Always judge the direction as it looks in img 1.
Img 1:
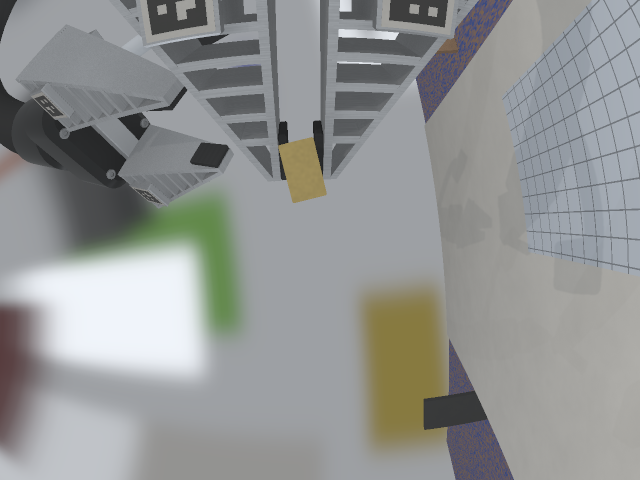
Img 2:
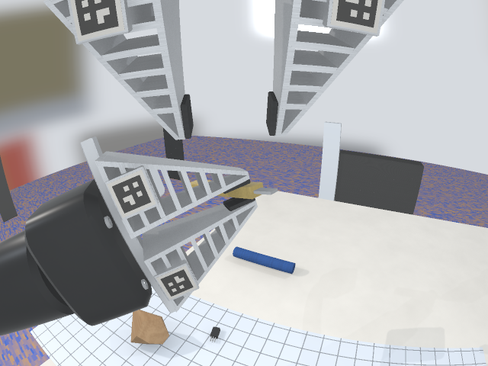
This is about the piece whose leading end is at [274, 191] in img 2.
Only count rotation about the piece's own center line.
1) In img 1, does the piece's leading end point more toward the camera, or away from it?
Away
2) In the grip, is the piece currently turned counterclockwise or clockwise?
Counterclockwise
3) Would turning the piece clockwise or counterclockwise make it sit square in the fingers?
Clockwise
